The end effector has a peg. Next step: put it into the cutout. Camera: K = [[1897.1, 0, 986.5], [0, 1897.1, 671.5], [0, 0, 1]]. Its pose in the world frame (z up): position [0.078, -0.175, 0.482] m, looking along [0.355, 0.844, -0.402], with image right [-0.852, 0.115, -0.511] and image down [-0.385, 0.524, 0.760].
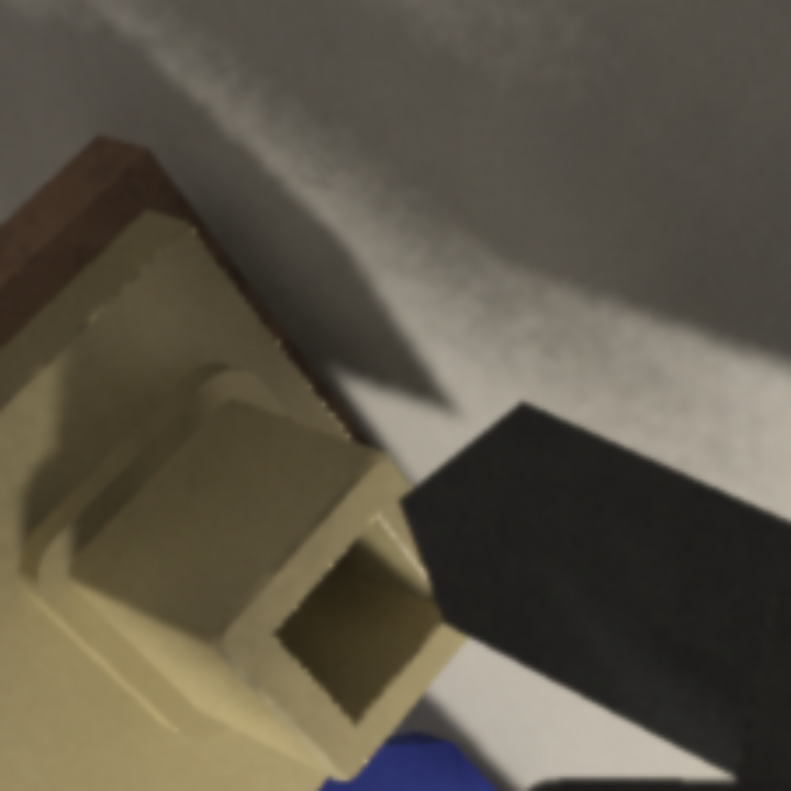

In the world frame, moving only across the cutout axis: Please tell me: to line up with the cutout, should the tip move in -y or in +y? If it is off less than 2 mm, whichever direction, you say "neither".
+y
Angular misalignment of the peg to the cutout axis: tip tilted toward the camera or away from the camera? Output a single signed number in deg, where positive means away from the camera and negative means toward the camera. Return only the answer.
-5
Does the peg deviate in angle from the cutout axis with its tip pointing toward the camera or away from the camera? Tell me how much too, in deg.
toward, 5°
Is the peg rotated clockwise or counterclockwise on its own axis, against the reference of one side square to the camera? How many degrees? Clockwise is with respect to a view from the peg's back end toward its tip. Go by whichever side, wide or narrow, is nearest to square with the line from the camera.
clockwise, 34°
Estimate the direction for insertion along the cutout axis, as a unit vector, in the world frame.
[0.99, 0.16, 0.00]
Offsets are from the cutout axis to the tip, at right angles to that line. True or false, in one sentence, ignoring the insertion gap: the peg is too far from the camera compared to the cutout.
False, it is not too far from the camera.
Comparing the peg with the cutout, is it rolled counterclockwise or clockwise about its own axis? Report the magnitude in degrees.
clockwise, 11°
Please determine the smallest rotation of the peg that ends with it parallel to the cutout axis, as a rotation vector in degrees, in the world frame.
[0, -2, 6]
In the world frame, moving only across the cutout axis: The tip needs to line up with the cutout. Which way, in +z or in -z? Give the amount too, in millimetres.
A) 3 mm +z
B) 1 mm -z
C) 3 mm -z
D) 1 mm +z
A
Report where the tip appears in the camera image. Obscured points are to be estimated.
[474, 509]
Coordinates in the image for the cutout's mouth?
[367, 622]
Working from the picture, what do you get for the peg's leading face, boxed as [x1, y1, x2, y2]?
[401, 411, 541, 605]
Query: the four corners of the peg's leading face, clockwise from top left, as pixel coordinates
[401, 497], [508, 411], [541, 520], [441, 605]
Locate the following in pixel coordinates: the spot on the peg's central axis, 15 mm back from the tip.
[677, 608]
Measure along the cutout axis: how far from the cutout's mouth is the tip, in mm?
17 mm
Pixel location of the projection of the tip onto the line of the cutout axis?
[548, 700]
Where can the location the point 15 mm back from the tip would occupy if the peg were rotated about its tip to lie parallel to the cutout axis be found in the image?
[672, 582]
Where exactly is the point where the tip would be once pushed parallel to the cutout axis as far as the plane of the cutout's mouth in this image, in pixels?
[282, 438]
